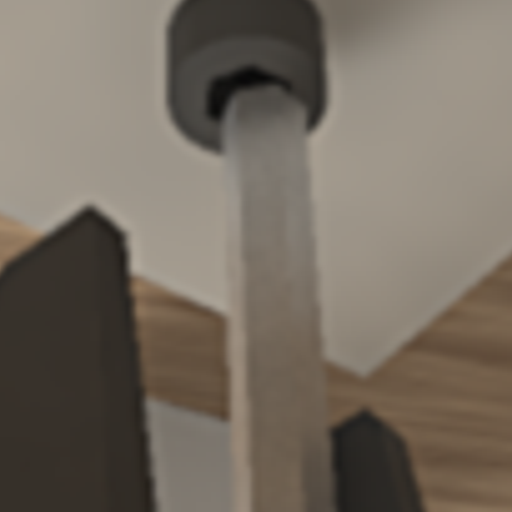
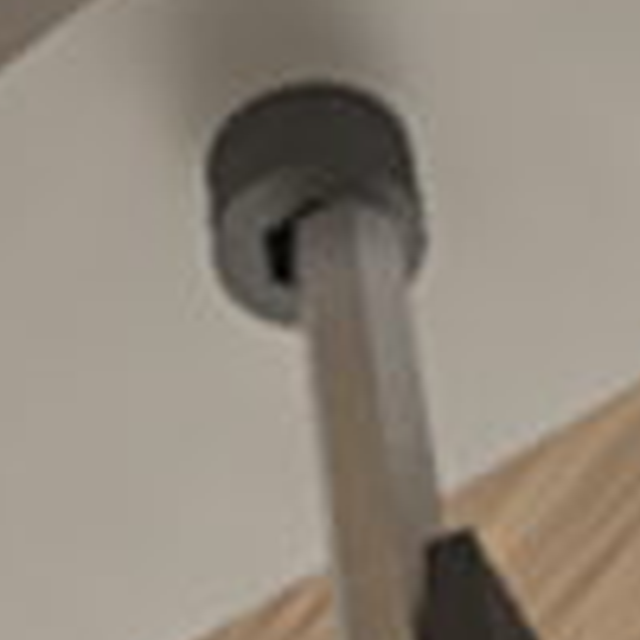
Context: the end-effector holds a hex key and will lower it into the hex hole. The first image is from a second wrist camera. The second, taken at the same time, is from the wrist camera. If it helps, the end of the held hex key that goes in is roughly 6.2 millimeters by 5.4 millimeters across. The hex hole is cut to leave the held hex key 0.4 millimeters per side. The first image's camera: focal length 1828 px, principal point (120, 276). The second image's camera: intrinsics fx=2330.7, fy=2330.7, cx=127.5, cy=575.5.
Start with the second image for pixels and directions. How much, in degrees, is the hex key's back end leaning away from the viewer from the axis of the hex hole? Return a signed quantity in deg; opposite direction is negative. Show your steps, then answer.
Tip at (344, 237)
20 mm back along its center line: (379, 496)
If it were straight, that would be at (379, 496)
The difference has a component of 0.0 px away from the viewer
At about 14.12 px/mm, that's 0.0 / 14.12 = 0.0 mm
Its back end leans asin(0.0 / 20) = 0° that way
Answer: 0

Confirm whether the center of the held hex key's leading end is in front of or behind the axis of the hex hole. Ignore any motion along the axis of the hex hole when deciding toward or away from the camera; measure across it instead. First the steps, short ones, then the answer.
The second image: tip at (344, 237), hex hole at (319, 249)
The first image: tip at (263, 111), hex hole at (247, 99)
Let g be the gap along the axis, d the offset away from the second image's camera, and s the offset to the right in the second image
s ≈ 1.5 mm
In the second image it looks -0.4 mm out along the axis: 0.64 g + 0.77 d - 0.01 s = -0.4
In the first image it looks 1.1 mm across the axis (right is positive): -0.94 d + 0.35 s = 1.1
Solving: g = 0.1 mm, d = -0.6 mm
Answer: in front

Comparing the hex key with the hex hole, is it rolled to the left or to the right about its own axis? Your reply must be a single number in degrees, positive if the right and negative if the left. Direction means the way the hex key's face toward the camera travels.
13
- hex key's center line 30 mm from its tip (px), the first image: (280, 434)
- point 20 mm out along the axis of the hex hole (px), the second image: (351, 507)
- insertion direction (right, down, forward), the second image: [-0.02, -0.74, 0.68]
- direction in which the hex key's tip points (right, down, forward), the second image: [-0.02, -0.74, 0.68]
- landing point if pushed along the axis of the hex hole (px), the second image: (344, 236)
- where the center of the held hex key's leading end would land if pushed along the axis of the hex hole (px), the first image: (263, 110)

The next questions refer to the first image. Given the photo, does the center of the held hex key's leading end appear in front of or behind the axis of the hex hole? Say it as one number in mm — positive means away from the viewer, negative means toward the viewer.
1.1
